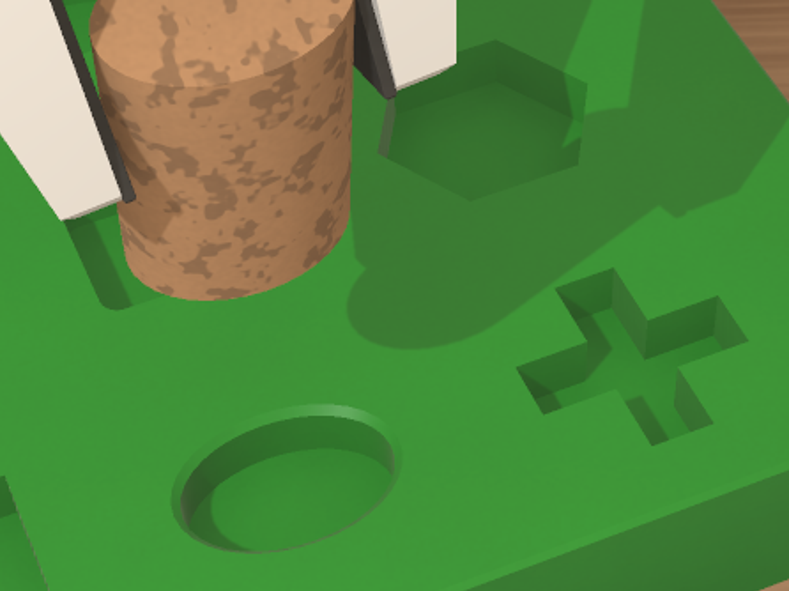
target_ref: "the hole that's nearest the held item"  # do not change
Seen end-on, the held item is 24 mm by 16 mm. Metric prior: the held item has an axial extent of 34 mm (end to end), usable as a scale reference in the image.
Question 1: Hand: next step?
Swing the held item's top 3° to the left and 12° away from the viewer, pivoting on its leading end. Shift the held item 1.0 mm to the right. Then guide it straight in.

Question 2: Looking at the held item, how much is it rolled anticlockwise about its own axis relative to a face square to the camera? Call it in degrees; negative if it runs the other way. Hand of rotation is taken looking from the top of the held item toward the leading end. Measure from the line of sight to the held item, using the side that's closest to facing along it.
+18

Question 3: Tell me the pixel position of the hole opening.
[287, 477]

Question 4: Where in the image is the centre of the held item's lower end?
[237, 227]

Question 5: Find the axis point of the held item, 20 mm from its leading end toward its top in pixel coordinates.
[229, 107]

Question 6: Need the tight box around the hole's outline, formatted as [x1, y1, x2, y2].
[179, 410, 393, 546]

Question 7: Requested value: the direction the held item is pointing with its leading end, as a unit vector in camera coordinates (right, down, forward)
[-0.04, 0.36, 0.93]

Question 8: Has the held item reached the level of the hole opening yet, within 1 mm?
no

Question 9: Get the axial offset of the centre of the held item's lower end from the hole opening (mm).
42.8

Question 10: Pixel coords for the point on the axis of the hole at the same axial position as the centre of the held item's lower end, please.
[247, 223]

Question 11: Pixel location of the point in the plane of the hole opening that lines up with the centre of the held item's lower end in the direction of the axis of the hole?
[279, 481]

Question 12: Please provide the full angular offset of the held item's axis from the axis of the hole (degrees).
12
